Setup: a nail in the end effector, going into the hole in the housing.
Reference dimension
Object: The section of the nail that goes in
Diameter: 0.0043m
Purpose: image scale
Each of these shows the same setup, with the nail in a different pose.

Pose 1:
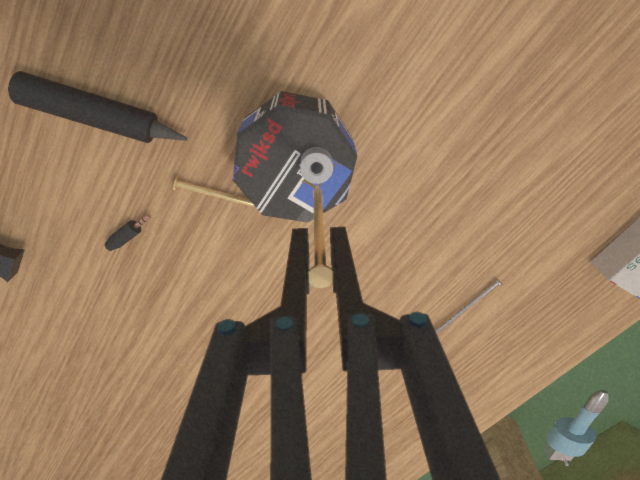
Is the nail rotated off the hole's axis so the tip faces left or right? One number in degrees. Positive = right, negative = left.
0.0

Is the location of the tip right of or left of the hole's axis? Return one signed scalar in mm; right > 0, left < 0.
0

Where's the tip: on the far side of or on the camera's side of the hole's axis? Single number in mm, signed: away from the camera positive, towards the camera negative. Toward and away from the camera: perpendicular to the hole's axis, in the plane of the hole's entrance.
0

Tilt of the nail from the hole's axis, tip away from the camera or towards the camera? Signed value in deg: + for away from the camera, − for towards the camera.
0.0
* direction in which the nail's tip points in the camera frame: [-0.03, -0.53, 0.85]
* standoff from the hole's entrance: 22 mm

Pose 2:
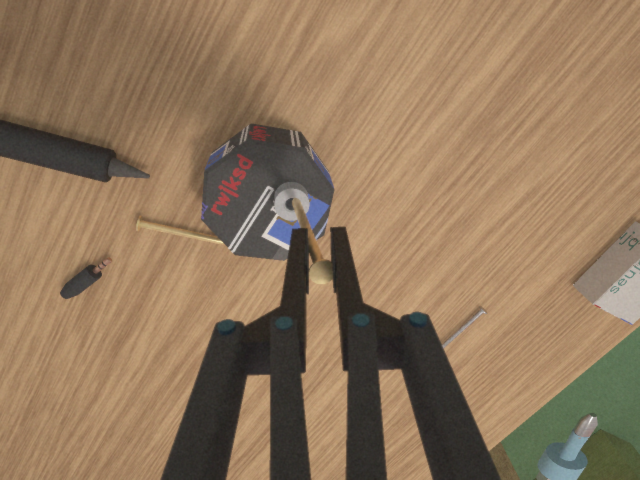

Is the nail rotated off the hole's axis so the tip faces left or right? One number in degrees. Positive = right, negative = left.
-5.1

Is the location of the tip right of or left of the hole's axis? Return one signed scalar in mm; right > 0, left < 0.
+2

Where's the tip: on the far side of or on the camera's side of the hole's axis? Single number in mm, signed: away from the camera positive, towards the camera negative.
-4

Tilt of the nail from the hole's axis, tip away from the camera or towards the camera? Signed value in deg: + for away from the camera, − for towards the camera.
+2.9
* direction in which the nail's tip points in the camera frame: [-0.19, -0.43, 0.88]
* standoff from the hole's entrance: 0 mm

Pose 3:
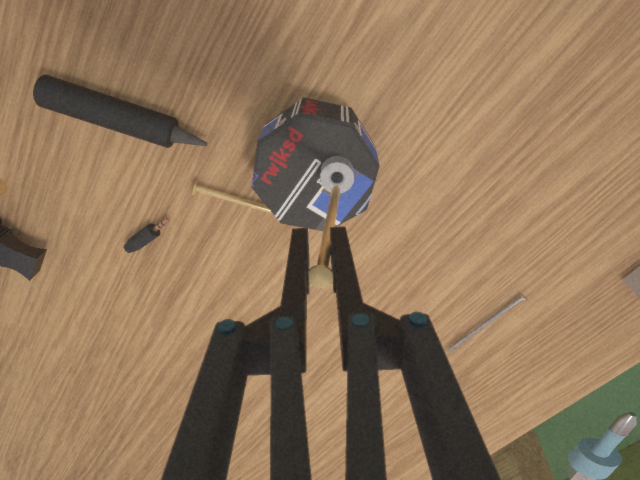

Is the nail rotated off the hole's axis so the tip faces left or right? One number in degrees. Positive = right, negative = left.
+4.2

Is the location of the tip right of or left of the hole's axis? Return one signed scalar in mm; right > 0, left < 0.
0

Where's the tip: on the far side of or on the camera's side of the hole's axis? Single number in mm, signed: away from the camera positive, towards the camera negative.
-3

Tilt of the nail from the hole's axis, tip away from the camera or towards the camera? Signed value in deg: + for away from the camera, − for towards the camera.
-0.4
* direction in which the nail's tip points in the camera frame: [0.10, -0.54, 0.83]
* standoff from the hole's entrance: 14 mm

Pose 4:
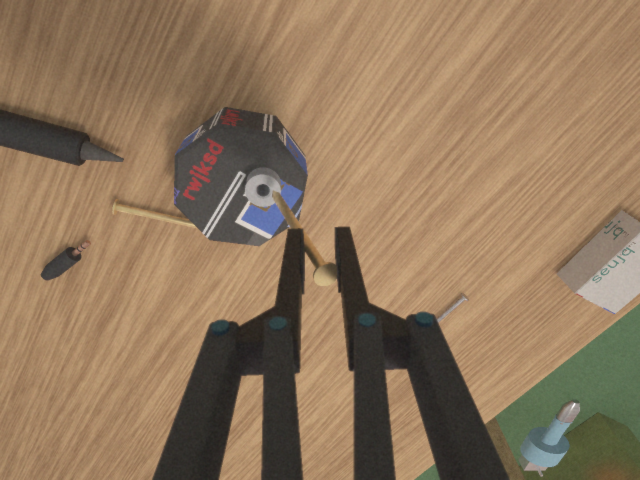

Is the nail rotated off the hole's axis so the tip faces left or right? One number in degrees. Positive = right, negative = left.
-15.2

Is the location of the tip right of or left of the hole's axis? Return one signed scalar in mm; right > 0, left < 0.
+5

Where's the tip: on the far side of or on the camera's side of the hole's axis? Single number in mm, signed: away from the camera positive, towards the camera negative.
-3

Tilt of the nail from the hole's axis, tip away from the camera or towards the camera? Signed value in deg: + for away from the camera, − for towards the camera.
+2.8
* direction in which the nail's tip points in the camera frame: [-0.34, -0.49, 0.80]
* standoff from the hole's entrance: 5 mm

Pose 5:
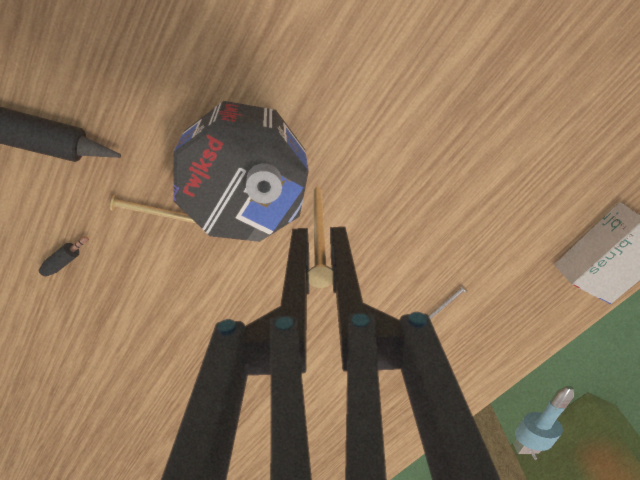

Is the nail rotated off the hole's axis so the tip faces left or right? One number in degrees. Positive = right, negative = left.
+3.9

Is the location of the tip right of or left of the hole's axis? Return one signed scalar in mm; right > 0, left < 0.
+26

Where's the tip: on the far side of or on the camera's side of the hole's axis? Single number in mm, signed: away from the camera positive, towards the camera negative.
0

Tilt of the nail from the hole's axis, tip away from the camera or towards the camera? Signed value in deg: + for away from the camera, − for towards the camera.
+2.2
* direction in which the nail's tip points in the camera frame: [-0.03, -0.53, 0.85]
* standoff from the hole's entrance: 2 mm
